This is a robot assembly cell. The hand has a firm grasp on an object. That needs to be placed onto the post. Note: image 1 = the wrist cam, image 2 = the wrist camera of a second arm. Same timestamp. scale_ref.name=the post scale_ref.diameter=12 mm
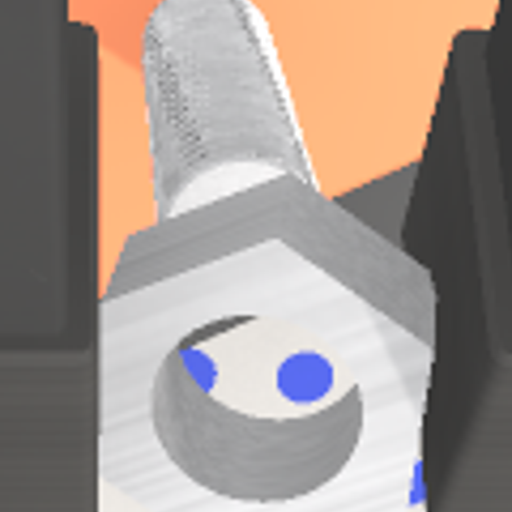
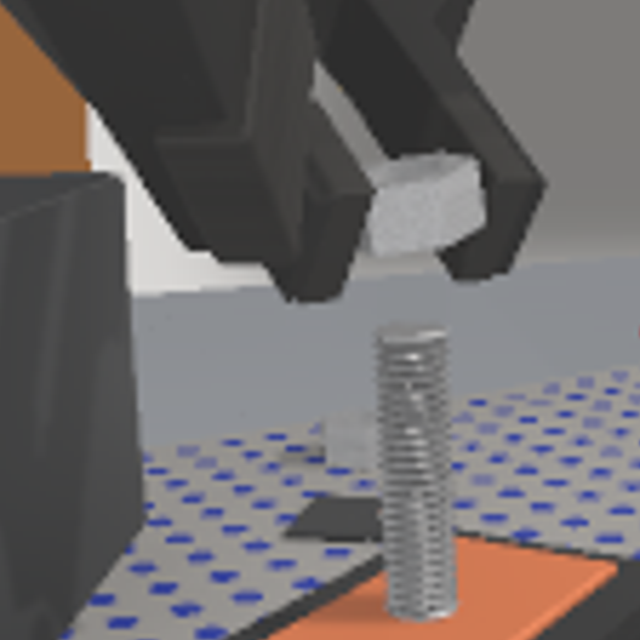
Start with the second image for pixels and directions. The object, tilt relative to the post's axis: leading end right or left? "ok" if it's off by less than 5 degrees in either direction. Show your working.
Leading end at (414, 235)
10 mm back along its center line: (403, 172)
If it were straight, that would be at (413, 170)
The difference has a component of 9.5 px left
At about 6.65 px/mm, that's 9.5 / 6.65 = 1.4 mm
Its back end leans asin(1.4 / 10) = 8° that way, so its leading end points right
Answer: right
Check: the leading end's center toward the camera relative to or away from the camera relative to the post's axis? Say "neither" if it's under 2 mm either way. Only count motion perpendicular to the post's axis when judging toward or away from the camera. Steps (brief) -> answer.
The second image: leading end at (414, 235), post at (411, 328)
The first image: leading end at (273, 332), post at (243, 235)
Let g be the gap along the axis, d the offset away from the second image's camera, and s the offset to the right in the second image
s ≈ 1.0 mm
In the second image it looks 14.0 mm out along the axis: 0.98 g + 0.2 d = 14.0
In the first image it looks 6.3 mm out along the axis: 0.39 g - 0.68 d + 0.62 s = 6.3
Solving: g = 14.3 mm, d = -0.1 mm
Answer: neither
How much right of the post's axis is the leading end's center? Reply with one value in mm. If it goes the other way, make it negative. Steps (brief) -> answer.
Leading end at (414, 235), post at (411, 328)
Gap along the axis ≈ 14.4 mm
Pushed straight on, it lands at (417, 328)
Its miss has a component of 6.6 px right
Scale that way ≈ 6.52 px/mm
Offset = 6.6 / 6.52 = 1.0 mm
Answer: 1.0
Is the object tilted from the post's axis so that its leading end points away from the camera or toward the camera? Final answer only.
away
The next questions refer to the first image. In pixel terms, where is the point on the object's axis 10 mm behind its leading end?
(256, 409)
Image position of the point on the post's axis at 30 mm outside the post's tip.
(284, 443)
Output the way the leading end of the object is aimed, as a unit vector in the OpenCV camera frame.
[0.18, -0.51, 0.84]
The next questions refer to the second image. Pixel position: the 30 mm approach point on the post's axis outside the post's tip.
(405, 132)
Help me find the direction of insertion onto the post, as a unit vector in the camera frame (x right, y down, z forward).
[0.02, 0.99, 0.13]
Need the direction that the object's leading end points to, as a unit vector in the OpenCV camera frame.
[0.15, 0.96, 0.25]
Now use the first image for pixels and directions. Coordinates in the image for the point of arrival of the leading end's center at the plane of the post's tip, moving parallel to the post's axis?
(254, 244)
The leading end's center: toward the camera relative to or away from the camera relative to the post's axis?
away
